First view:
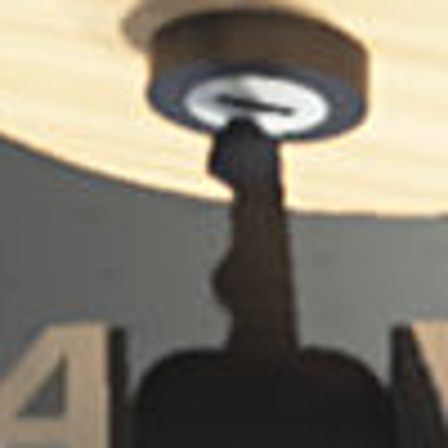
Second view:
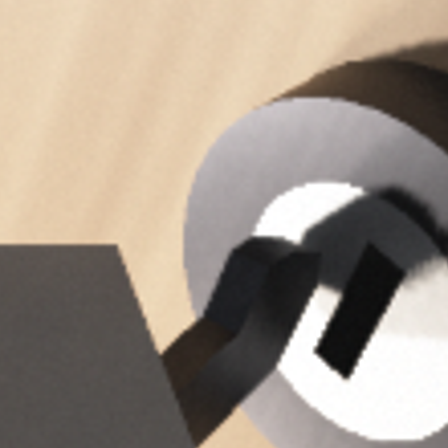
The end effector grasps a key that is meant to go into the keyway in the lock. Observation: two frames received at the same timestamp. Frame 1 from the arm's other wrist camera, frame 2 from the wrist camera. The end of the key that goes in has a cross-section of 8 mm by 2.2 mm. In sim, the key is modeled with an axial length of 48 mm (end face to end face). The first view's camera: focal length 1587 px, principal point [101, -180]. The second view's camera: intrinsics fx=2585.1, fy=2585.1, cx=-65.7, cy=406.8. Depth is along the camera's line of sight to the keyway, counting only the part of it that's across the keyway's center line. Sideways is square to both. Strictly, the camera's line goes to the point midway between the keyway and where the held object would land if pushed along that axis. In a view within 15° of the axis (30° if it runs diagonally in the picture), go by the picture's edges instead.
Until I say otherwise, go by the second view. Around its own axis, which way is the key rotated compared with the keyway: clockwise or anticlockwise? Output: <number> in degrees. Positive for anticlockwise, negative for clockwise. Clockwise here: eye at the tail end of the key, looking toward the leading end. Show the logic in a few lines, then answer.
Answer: Across its leading end, its midline runs from [282, 254] to [319, 270]
Matched to the keyway, that would run from [283, 250] to [318, 274]
So it's rolled about 14° anticlockwise
Final answer: +14
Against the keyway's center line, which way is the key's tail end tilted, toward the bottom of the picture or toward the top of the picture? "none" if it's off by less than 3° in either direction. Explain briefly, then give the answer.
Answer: Leading end at [300, 262]
10 mm back along its center line: [191, 372]
If it were straight, that would be at [171, 342]
The difference has a component of 36.7 px toward the bottom of the picture
At about 20.77 px/mm, that's 36.7 / 20.77 = 1.8 mm
Its tail end leans asin(1.8 / 10) = 10° that way, so its leading end points toward the top of the picture
Final answer: down
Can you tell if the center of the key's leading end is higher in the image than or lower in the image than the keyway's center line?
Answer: higher
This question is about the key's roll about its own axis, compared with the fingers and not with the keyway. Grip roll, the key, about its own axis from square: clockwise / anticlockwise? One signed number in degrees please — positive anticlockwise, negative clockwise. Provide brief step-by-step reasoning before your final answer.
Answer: Across its leading end, its midline runs from [282, 254] to [319, 270]
Square in the fingers, that would run from [282, 254] to [319, 270]
So it's rolled about 0°
Final answer: 0
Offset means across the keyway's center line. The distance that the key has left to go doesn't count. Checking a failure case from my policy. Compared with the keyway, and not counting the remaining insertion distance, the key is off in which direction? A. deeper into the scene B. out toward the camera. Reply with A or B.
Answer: A
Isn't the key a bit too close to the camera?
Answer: No
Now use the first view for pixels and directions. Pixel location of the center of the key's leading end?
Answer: [239, 121]
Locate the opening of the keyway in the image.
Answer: [255, 105]
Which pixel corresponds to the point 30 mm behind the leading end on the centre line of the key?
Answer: [260, 415]
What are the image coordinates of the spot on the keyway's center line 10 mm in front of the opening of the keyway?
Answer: [250, 201]
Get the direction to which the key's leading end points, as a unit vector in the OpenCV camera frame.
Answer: [-0.01, -0.77, 0.63]
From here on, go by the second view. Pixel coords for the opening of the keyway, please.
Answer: [358, 313]
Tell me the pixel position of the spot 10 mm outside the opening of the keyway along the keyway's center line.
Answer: [231, 396]
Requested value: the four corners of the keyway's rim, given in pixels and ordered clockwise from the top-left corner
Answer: [369, 240], [407, 272], [348, 384], [312, 352]
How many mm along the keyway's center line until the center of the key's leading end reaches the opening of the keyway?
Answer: 0.4 mm
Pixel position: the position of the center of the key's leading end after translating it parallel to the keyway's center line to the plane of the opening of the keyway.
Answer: [306, 259]
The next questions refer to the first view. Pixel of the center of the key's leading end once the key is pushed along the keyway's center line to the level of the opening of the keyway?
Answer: [240, 117]
